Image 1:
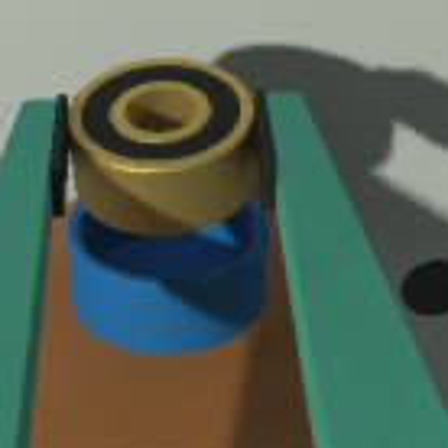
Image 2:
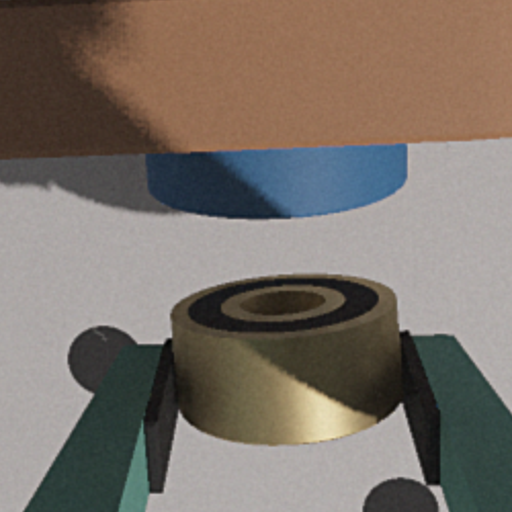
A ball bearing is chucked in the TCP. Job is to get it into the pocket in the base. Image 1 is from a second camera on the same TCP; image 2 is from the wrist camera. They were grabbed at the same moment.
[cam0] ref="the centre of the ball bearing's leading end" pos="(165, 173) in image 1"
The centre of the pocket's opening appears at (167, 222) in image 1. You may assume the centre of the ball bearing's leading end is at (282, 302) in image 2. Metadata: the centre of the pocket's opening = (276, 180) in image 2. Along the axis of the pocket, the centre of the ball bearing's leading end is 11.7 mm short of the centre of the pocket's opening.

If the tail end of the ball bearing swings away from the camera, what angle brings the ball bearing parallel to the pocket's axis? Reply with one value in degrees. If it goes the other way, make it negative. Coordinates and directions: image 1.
7.4
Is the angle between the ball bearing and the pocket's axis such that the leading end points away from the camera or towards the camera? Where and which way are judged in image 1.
away
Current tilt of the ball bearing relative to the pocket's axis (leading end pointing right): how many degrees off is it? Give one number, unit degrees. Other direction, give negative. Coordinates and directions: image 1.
2.1
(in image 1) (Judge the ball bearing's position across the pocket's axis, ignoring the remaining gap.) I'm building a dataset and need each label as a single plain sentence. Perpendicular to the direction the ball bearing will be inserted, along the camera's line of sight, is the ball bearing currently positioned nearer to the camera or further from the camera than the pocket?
It is positioned nearer to the camera.
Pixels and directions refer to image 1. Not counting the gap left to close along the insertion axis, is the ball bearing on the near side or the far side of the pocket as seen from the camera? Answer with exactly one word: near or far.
near
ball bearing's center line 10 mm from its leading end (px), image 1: (160, 112)
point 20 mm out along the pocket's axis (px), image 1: (163, 96)
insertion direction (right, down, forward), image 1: [0.03, 0.89, 0.45]
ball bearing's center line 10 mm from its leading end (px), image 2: (290, 393)
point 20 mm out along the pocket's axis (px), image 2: (284, 349)
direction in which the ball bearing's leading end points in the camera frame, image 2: [-0.09, -0.99, -0.08]
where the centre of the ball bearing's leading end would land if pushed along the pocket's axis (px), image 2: (277, 196)
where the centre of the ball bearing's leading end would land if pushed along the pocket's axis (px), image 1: (167, 247)
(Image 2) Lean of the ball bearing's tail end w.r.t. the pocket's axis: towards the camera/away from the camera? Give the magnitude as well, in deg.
7.4 deg towards
